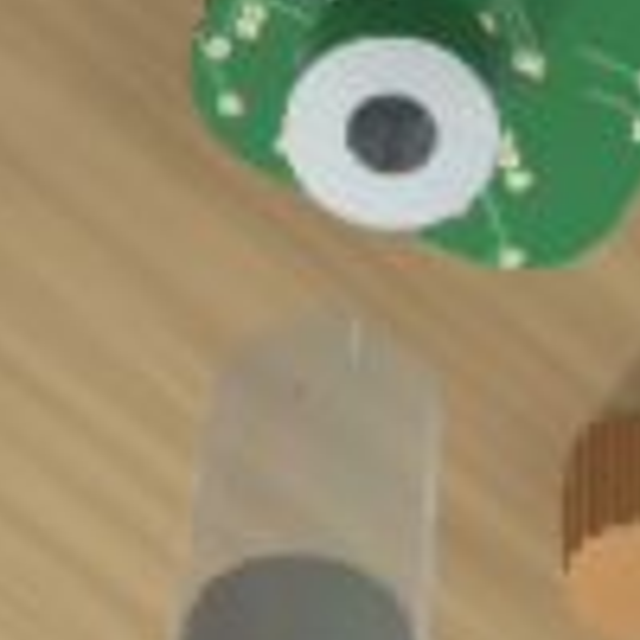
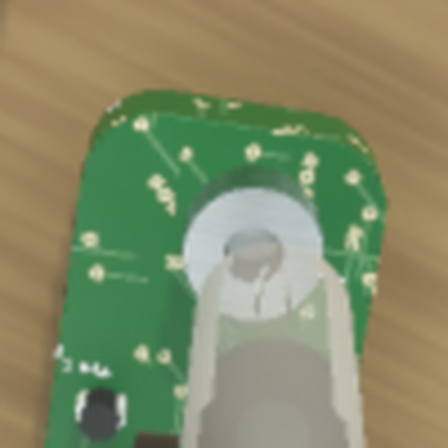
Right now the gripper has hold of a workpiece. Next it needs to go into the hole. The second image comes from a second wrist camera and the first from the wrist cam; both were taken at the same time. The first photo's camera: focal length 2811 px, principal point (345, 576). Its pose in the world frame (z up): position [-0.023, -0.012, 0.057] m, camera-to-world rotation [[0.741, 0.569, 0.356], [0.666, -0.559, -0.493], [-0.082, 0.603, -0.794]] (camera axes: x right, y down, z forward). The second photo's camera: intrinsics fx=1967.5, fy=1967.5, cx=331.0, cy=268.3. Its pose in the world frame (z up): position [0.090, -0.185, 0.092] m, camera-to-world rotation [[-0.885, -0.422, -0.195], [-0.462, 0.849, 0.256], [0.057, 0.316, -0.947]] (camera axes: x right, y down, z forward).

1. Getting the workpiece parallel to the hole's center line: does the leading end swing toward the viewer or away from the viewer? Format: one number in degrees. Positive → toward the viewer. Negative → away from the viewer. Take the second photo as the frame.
0

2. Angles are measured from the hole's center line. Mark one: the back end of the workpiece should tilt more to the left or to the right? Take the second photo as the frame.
right

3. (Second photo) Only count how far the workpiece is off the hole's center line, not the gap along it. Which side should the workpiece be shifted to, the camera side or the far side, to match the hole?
The far side, 5.0 mm.
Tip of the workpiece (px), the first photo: (332, 324)
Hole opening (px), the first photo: (391, 134)
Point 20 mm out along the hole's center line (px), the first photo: (375, 248)
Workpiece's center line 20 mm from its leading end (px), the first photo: (318, 461)
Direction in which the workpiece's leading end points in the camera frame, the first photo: [0.05, -0.61, 0.79]
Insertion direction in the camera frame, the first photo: [0.08, -0.60, 0.79]
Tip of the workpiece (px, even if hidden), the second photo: (273, 278)
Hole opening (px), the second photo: (253, 255)
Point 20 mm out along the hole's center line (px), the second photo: (256, 303)
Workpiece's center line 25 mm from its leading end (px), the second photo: (272, 349)
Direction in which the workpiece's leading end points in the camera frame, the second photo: [-0.03, -0.32, 0.95]
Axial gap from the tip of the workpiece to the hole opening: 25.2 mm
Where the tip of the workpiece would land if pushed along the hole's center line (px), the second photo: (267, 220)
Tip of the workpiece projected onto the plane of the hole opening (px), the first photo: (355, 177)

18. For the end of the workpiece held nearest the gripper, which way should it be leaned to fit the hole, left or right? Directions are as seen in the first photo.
left

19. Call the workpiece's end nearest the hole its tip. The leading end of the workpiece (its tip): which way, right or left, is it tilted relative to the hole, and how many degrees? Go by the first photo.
Left, 2°
